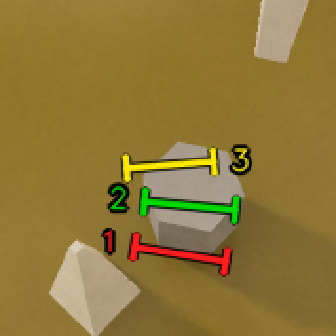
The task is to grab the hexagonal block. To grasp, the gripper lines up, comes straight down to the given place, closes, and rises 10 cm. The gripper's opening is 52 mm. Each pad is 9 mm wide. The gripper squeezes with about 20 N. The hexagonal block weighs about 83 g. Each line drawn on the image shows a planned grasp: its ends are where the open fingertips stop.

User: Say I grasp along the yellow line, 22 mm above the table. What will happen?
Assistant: It slips out as the fingers close.
